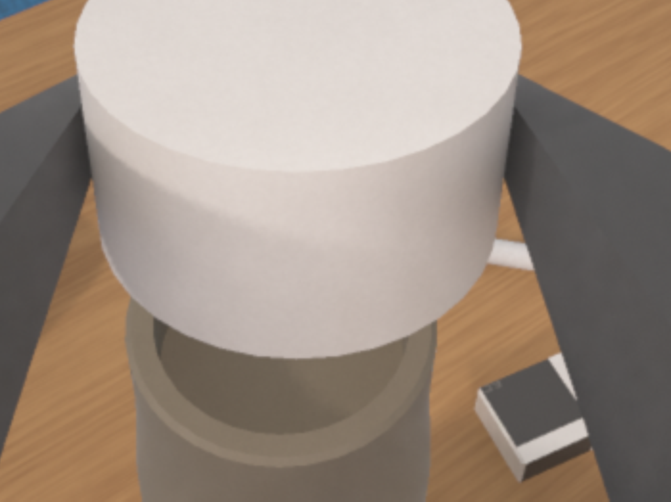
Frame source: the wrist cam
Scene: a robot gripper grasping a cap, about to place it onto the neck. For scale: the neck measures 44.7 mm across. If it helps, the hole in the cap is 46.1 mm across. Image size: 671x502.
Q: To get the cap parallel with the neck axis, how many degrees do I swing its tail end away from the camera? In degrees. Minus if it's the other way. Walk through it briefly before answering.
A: If it were straight, the cap would be seen about 39° from end-on
It's seen about 47° from end-on
Its tail end leans 47 - 39 = 8° away from the camera, so its lower end points towards the camera
Answer: -8
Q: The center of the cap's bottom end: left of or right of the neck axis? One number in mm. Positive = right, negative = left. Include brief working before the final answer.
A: Lower end at (297, 202), neck at (281, 314)
Gap along the axis ≈ 24.9 mm
Pushed straight on, it lands at (297, 311)
Its miss has a component of 16.5 px right
Scale that way ≈ 6.99 px/mm
Offset = 16.5 / 6.99 = 2.4 mm
Answer: 2.4
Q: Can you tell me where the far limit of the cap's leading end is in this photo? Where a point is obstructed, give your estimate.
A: (295, 83)
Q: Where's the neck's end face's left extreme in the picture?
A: (131, 316)
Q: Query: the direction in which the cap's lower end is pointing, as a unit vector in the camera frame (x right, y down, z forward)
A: [0.00, 0.82, 0.57]
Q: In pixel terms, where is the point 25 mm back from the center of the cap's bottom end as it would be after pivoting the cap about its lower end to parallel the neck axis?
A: (297, 63)
